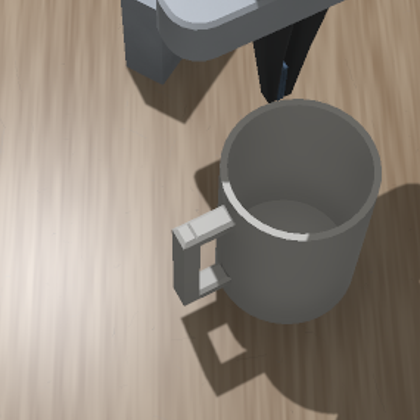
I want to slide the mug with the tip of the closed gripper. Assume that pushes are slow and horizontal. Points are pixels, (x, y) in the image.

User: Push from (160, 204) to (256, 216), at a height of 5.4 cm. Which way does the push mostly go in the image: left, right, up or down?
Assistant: right

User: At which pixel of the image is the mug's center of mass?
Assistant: (280, 227)

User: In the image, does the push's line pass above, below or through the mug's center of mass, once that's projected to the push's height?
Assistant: Through it

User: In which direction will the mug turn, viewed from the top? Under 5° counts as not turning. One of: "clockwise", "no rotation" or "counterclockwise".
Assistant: no rotation
